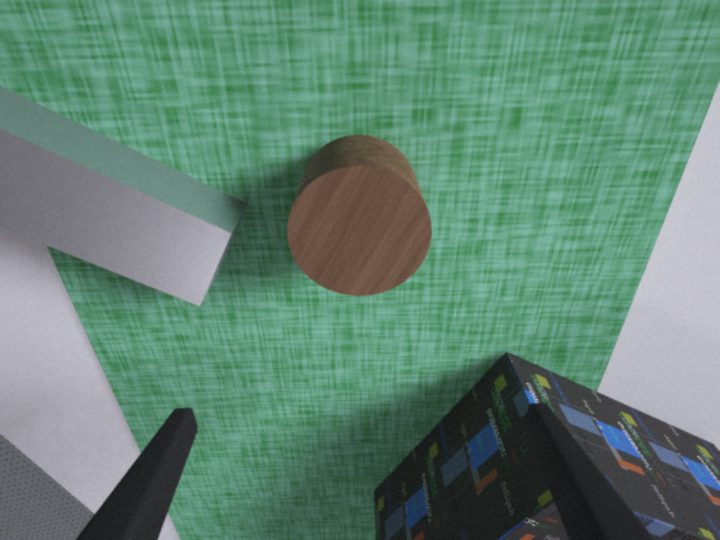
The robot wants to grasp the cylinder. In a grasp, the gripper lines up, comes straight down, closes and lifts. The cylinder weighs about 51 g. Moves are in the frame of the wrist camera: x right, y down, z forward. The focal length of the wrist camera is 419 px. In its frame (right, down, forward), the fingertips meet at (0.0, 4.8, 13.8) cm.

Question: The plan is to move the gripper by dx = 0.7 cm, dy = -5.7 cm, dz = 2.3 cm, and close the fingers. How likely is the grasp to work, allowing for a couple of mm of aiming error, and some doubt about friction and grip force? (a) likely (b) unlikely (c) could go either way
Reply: a

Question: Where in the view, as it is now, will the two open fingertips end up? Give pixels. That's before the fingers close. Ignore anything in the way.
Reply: (236, 247) and (520, 244)
